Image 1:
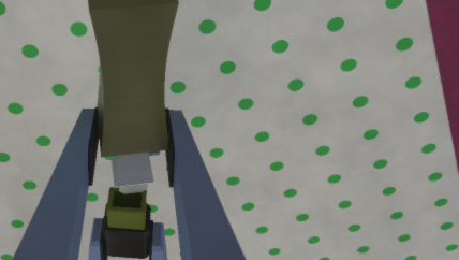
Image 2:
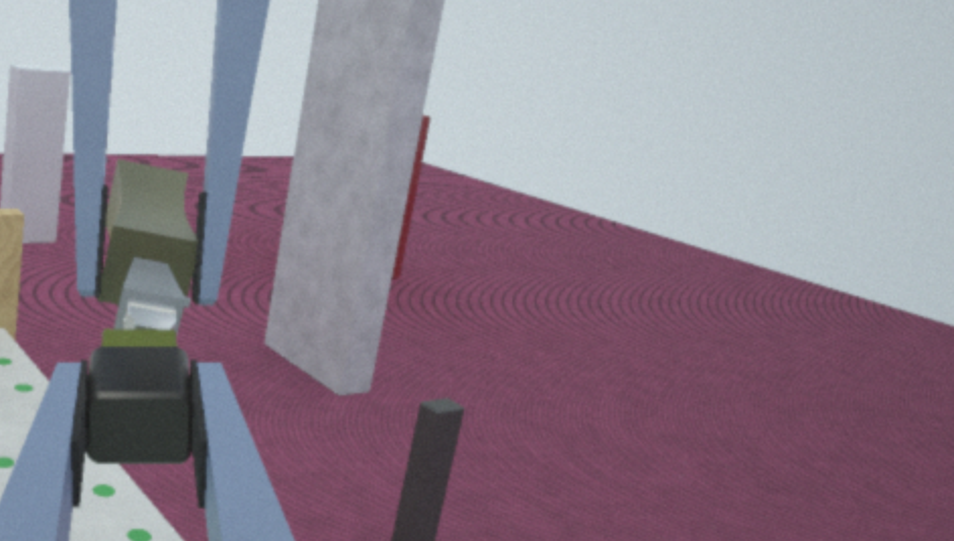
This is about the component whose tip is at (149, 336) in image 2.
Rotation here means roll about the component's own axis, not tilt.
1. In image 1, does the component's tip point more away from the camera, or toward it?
Away
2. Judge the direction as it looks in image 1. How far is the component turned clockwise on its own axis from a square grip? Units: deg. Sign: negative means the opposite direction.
-7.8
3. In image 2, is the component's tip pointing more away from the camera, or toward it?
Toward
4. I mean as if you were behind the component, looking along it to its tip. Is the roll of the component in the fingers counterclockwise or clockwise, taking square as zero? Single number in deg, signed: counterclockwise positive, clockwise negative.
7.8
